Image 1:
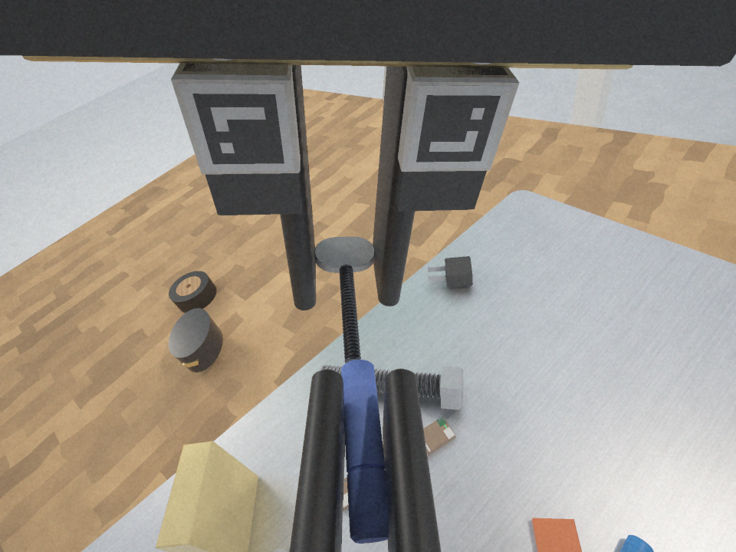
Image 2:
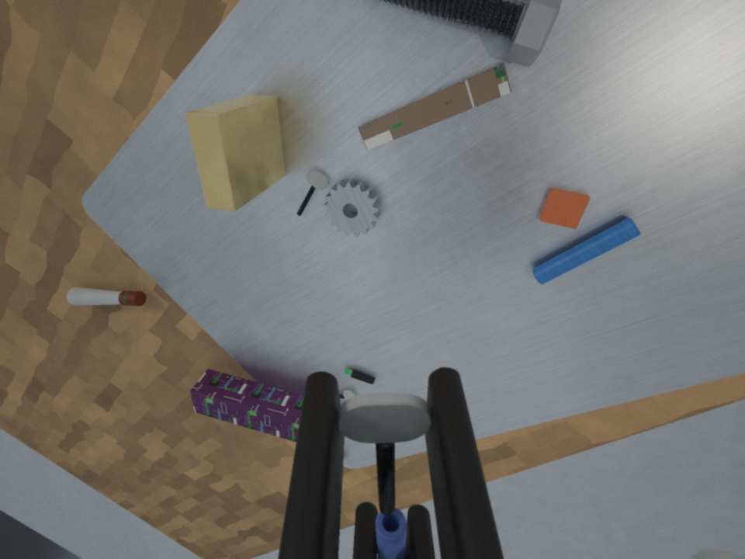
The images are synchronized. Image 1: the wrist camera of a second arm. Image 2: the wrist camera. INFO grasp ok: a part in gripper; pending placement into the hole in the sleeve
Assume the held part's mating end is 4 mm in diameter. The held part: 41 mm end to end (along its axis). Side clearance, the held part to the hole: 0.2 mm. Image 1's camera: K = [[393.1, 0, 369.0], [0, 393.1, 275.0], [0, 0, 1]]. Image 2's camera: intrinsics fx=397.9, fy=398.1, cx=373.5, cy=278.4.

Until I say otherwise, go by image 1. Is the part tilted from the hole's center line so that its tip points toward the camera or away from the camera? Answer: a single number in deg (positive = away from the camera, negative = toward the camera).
0.0
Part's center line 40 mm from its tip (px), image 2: [383, 403]
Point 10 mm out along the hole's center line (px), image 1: [354, 329]
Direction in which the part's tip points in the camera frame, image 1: [0.09, 0.76, -0.65]
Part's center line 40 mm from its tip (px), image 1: [344, 241]
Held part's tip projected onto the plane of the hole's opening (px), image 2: [387, 511]
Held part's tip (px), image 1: [353, 362]
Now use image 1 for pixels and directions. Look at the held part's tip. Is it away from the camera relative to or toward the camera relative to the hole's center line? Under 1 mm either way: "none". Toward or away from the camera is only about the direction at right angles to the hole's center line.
Away
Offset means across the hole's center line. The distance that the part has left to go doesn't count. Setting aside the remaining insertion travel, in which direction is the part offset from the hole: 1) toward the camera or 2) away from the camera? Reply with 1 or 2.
2
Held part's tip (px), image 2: [387, 507]
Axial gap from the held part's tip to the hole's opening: 2 mm
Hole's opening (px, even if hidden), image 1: [357, 366]
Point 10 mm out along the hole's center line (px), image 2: [390, 502]
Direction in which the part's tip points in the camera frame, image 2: [0.03, 0.81, 0.59]
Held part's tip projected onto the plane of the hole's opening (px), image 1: [353, 371]
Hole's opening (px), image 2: [391, 522]
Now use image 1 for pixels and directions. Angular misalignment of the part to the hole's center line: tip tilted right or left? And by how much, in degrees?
0.0°
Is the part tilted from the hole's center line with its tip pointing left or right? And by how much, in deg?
0.0°
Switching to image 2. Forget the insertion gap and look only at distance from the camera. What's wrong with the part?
Too far from the camera.
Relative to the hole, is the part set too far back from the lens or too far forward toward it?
Too far back from the lens, 2 mm.
